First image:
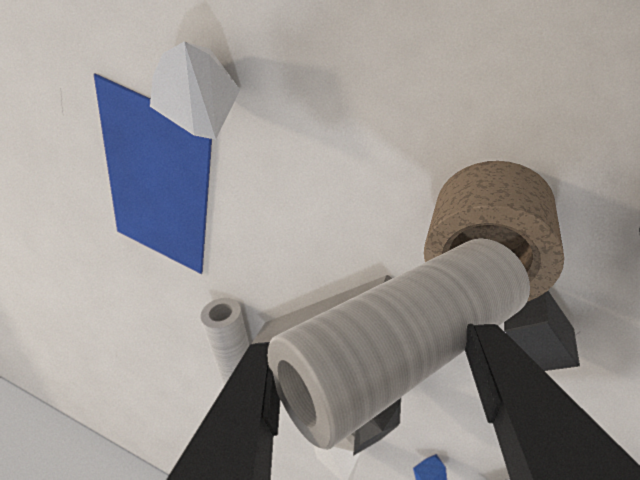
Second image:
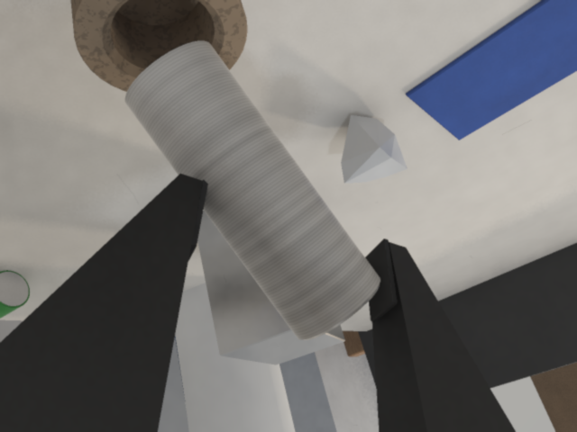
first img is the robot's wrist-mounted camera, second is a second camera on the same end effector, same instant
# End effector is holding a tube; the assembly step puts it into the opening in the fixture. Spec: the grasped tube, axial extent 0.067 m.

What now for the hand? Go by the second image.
Tilt the tube's rear end 24 degrees to the left and 23 degrees nearer to the camera, pivoting on its tip. Shift the tube 1 mm to the right and 1 mm nearer to the camera. Then slide it straight in.
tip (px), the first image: (488, 277)
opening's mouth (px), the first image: (488, 260)
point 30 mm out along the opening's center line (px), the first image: (484, 334)
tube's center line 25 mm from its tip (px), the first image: (432, 311)
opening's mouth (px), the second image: (165, 40)
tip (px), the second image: (169, 75)
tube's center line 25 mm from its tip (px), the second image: (233, 163)
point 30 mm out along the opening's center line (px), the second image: (185, 141)
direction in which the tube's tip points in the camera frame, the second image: [-0.59, -0.81, -0.02]
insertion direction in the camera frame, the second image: [-0.25, -0.87, 0.43]
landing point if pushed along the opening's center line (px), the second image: (163, 45)
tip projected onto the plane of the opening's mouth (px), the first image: (489, 256)
